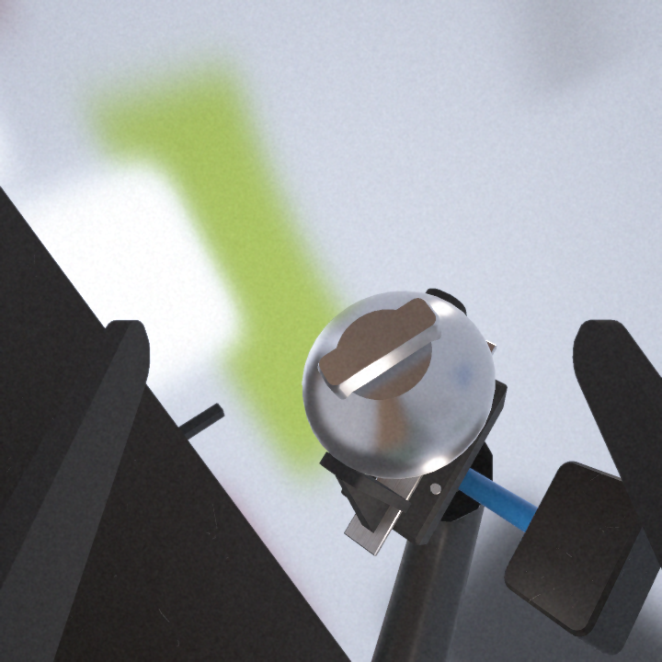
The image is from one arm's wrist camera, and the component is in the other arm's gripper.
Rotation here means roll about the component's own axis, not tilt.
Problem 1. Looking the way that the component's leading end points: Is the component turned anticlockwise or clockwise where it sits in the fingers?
anticlockwise
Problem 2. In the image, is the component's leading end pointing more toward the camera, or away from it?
toward
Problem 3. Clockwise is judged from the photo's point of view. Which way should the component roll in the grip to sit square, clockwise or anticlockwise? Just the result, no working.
anticlockwise
